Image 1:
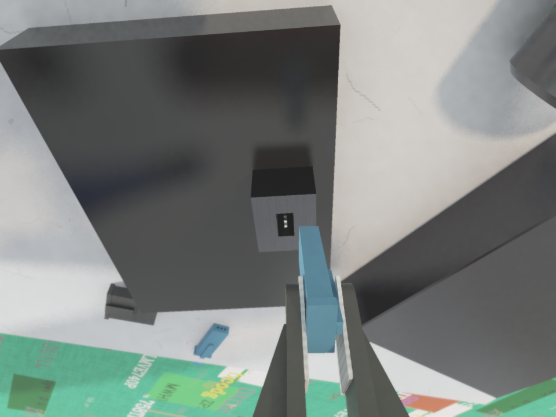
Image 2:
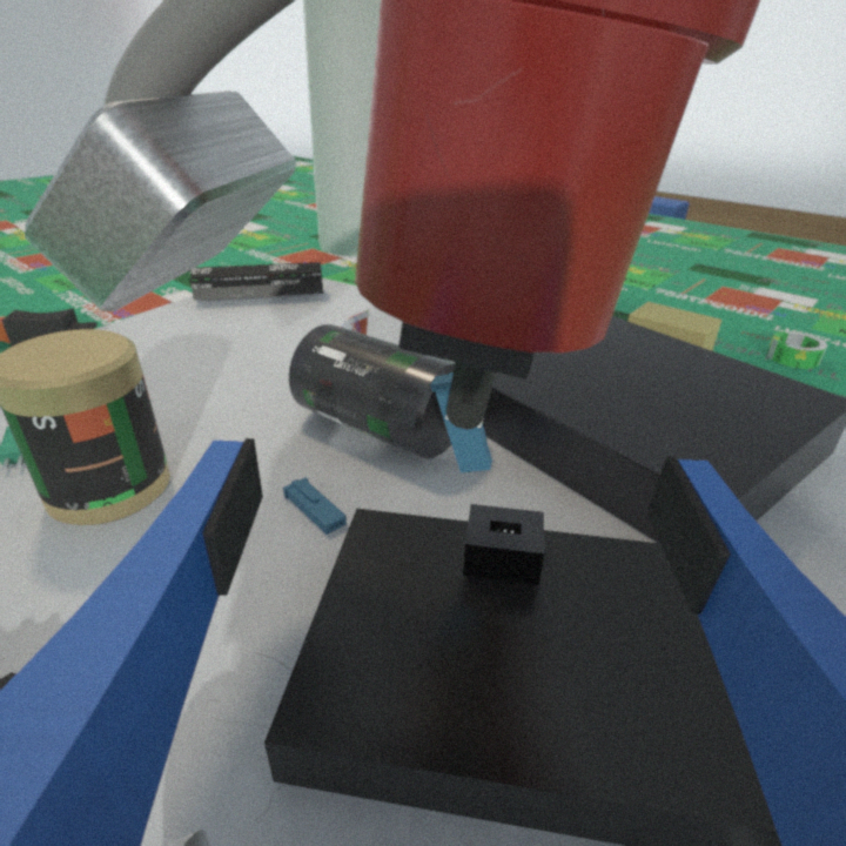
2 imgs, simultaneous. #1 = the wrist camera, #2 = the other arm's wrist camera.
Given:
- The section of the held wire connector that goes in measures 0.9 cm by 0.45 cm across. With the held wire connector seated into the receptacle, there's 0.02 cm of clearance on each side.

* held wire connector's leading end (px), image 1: (308, 242)
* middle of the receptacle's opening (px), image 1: (285, 225)
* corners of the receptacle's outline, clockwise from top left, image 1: (276, 213), (293, 212), (294, 235), (278, 236)
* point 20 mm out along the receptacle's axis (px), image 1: (287, 280)
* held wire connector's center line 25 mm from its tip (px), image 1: (318, 311)
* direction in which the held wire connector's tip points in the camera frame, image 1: [0.00, -0.42, 0.91]
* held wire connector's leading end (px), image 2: (476, 467)
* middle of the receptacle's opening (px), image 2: (505, 527)
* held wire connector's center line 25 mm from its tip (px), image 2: (455, 393)
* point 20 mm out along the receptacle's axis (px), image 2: (512, 473)
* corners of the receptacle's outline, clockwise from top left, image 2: (490, 519), (521, 523), (521, 534), (489, 531)
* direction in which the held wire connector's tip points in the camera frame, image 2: [0.28, 0.85, 0.46]
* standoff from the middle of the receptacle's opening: 16.6 mm
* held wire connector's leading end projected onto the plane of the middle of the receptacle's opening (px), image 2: (473, 511)
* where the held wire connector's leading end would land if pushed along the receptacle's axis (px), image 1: (303, 197)
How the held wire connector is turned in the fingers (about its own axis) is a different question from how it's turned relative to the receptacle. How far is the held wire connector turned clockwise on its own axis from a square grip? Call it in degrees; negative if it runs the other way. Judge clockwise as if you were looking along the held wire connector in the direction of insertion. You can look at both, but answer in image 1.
0
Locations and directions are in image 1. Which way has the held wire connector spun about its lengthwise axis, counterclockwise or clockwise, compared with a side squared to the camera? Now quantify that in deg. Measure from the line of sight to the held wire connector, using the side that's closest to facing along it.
clockwise, 9 degrees
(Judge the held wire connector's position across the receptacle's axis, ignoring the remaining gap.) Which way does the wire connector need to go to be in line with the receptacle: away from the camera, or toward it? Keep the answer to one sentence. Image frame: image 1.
It needs to go away from the camera.
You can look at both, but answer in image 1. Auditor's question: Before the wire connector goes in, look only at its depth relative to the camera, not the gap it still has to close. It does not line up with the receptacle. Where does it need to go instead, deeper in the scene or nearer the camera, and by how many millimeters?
Deeper in the scene, 10.1 mm
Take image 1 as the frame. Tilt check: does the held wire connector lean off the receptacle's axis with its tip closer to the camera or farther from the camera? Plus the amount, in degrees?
farther, 17 degrees
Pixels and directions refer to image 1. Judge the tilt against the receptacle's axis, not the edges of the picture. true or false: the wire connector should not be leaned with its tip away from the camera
true
